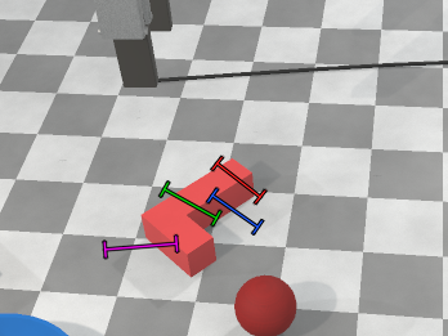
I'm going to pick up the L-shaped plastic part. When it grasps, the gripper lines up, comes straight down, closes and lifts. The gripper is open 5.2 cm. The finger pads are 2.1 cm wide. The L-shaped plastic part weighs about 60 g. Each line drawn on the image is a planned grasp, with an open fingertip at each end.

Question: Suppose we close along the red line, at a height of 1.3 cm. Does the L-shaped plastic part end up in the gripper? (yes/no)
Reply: yes
